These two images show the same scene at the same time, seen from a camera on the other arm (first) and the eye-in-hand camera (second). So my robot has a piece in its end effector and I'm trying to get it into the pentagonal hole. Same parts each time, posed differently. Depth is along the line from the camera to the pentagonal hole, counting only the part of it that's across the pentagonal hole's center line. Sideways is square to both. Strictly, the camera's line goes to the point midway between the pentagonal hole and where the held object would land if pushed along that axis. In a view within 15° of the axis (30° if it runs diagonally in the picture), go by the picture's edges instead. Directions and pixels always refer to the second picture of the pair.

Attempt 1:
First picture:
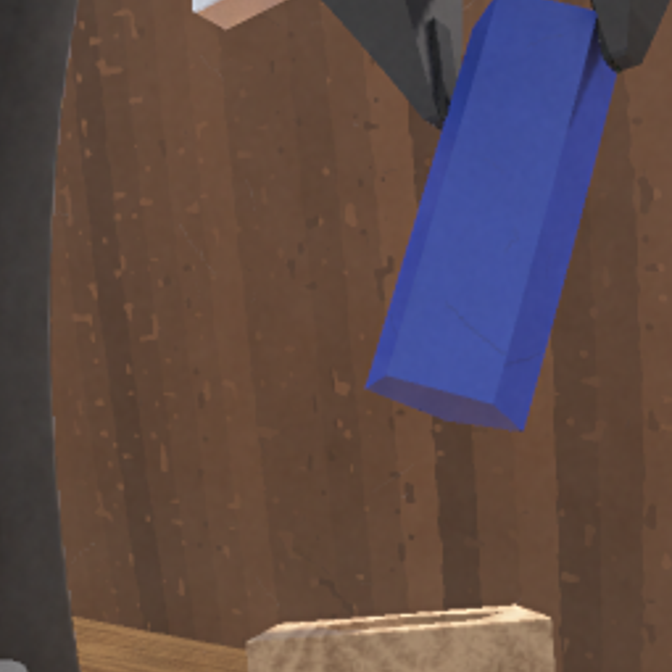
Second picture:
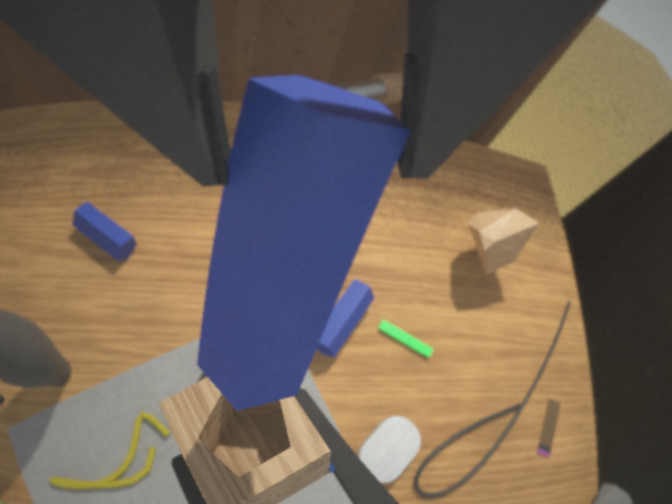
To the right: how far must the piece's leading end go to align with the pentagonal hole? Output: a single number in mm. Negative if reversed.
-7.8
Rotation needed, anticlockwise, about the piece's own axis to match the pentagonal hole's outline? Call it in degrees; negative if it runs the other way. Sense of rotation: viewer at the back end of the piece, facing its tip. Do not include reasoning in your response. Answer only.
5.2
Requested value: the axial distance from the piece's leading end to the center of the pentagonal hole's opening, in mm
32.2 mm

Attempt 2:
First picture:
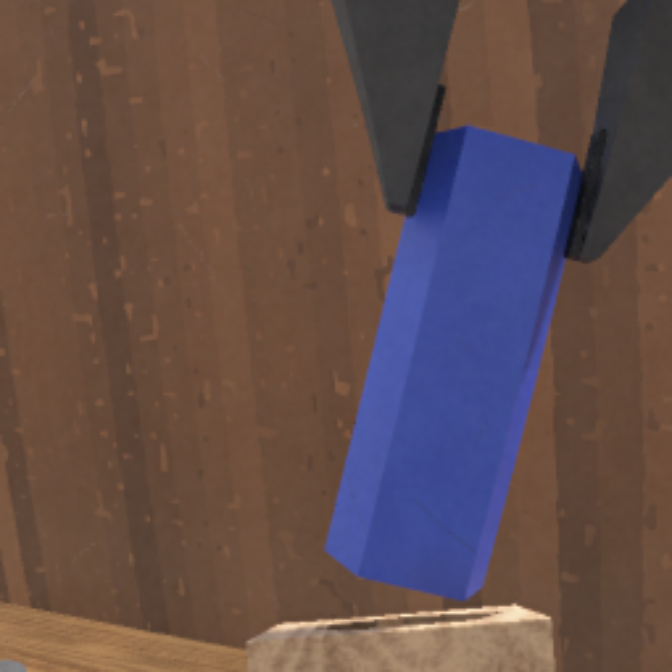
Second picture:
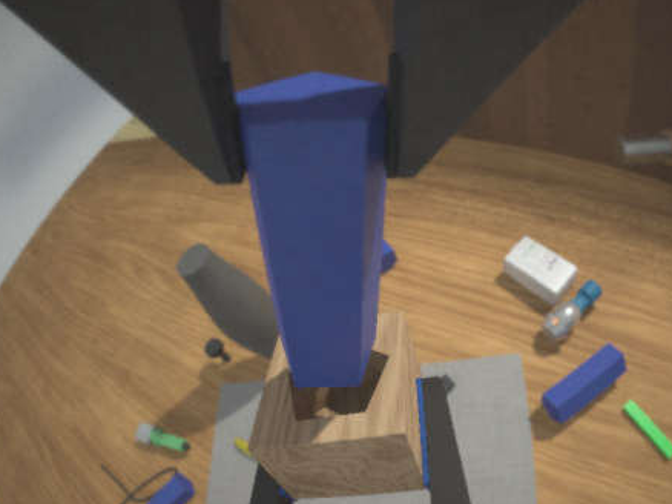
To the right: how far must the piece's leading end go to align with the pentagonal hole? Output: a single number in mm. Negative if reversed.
-1.7
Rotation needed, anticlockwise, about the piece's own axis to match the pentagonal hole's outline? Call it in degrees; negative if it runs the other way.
-4.2
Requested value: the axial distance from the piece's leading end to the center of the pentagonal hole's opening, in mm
7.0 mm

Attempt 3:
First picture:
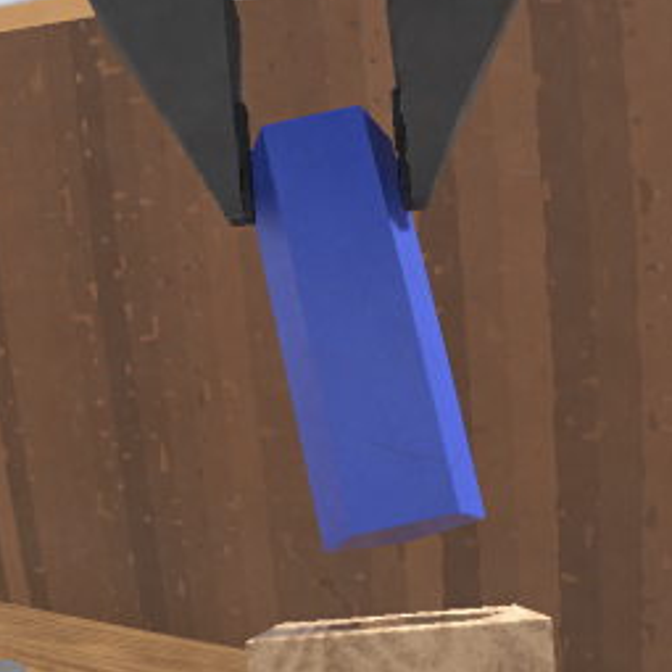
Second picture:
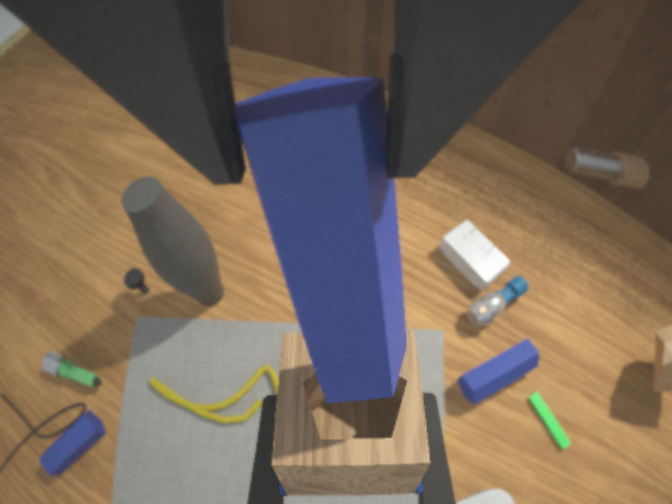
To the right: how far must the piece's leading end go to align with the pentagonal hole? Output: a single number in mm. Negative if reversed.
-0.6
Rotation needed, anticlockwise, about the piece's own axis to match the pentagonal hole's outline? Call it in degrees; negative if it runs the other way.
-0.5
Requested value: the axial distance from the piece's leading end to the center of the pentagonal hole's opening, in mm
13.3 mm

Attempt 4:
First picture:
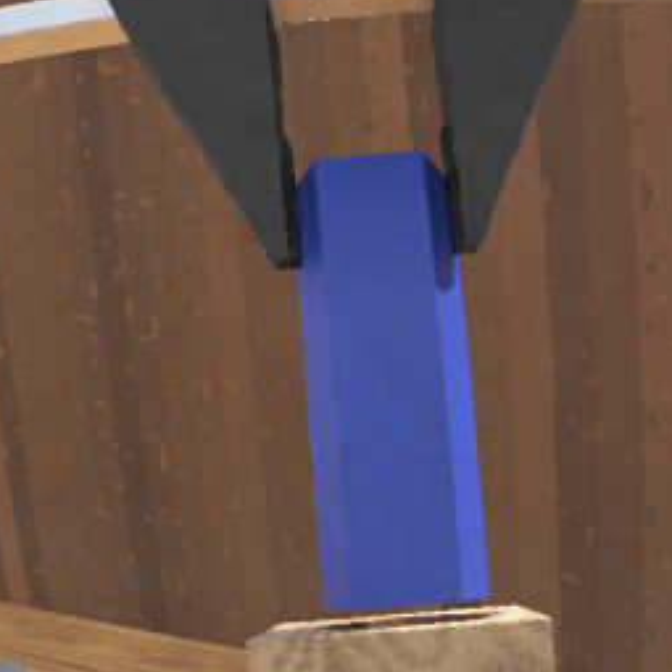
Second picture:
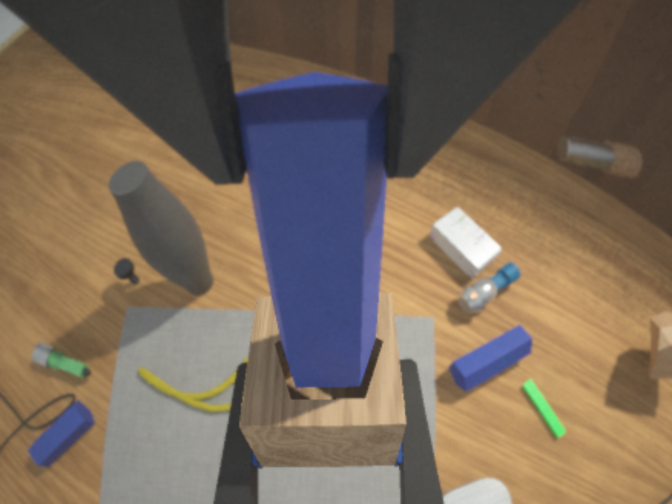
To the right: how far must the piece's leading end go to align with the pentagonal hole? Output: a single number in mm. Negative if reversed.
0.0
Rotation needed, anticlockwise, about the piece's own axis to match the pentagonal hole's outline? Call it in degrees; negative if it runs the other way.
0.0
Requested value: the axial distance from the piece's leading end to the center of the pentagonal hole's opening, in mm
2.7 mm
